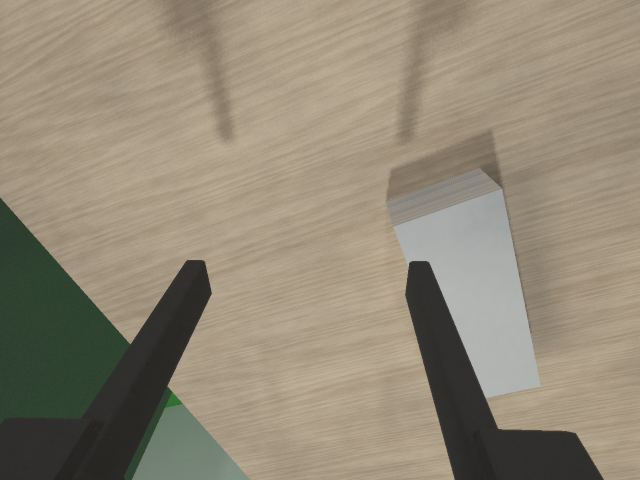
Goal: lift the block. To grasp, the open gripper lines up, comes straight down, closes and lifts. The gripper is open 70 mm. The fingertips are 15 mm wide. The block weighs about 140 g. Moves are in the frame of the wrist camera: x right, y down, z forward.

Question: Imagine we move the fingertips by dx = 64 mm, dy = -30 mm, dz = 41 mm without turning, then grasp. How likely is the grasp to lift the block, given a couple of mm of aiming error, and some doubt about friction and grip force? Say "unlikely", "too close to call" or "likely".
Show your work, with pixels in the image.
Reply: Open fingertips: (371, 205) and (522, 204)
Their height above the table: 8 mm
Way in: clear.
The fingers overlap it by 18 mm from their tips.
Width at the pads: 50 mm
Once gripped, the pads press on it about 10° from head-on.
Weight: about 140 g
Center of mass: (468, 299), 56 mm horizontally from the middle of where it's gripped
The pads can hold that.
Answer: likely

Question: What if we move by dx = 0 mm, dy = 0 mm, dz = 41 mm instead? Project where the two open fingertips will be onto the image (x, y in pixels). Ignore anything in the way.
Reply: (235, 268) and (385, 269)

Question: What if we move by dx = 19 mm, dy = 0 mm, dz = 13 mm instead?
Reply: (266, 274) and (446, 275)

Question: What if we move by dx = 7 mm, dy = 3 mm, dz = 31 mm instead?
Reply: (247, 277) and (406, 279)

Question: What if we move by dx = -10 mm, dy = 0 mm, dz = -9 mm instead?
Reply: (169, 280) and (381, 282)

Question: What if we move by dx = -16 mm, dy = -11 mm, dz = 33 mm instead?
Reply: (196, 245) and (352, 245)

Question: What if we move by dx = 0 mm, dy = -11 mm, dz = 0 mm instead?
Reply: (208, 245) and (406, 246)

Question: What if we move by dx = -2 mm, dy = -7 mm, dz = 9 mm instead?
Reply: (211, 257) and (395, 258)
